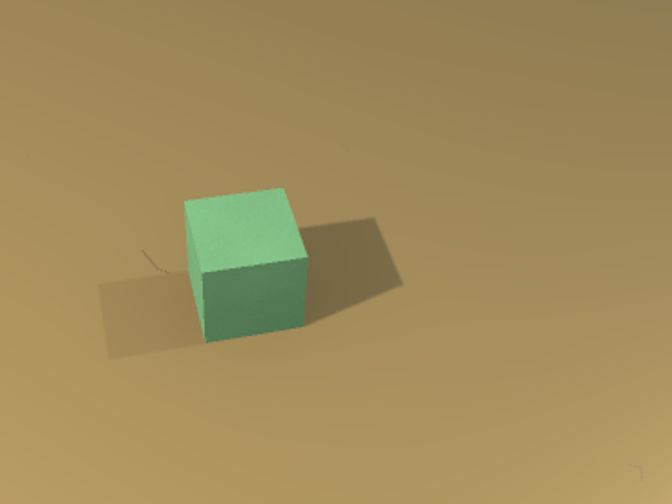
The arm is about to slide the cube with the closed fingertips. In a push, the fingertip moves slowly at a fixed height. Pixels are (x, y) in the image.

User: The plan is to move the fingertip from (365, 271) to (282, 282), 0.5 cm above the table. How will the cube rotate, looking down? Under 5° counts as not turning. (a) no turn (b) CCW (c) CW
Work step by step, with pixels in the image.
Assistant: In the image, it goes mostly left.
The center of mass is at (244, 264). Projected to the push's height, it's at (244, 287).
The push's line passes through the center of mass.
Pushing left, through the center of mass, slides it with almost no turn.
Answer: a
